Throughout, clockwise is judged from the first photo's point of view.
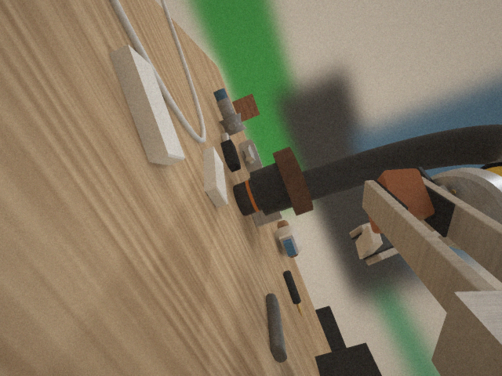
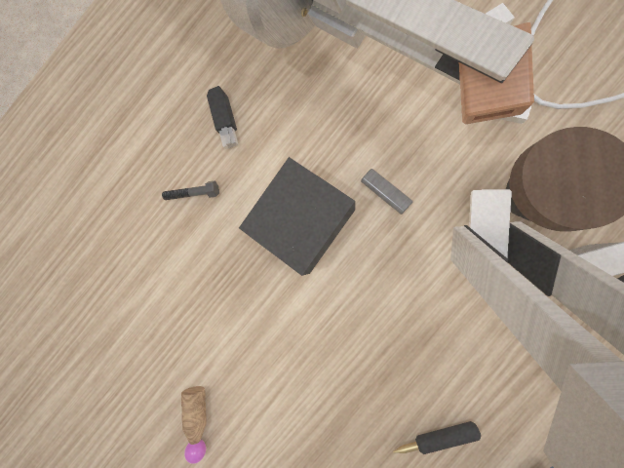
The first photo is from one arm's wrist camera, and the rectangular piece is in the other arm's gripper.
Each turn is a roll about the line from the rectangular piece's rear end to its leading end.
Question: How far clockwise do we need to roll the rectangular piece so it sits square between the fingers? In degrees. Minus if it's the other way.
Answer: -19
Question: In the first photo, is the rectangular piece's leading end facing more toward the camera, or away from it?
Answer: toward
